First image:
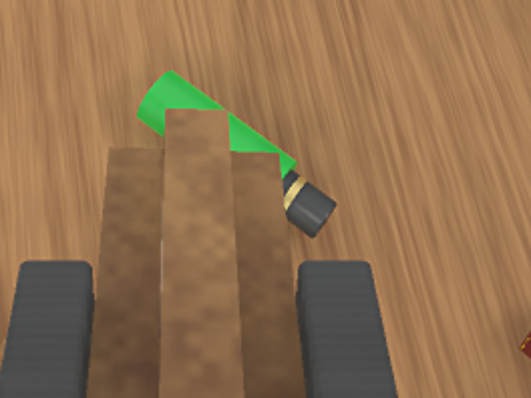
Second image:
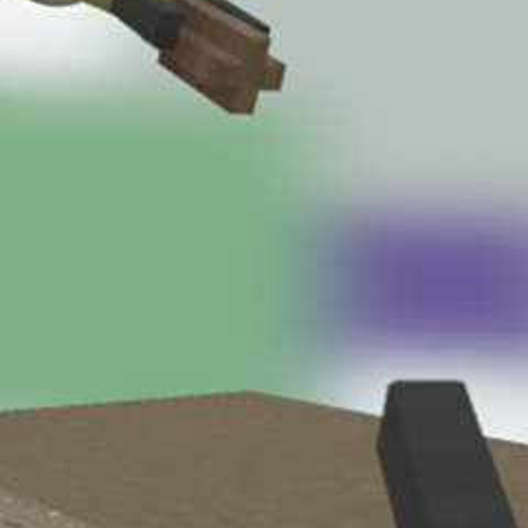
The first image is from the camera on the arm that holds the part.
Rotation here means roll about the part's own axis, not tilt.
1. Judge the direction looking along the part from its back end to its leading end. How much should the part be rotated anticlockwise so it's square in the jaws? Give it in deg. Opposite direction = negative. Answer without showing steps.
3
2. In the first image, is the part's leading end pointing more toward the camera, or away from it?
away
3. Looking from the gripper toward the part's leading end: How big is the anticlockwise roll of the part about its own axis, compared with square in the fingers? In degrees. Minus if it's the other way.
-3
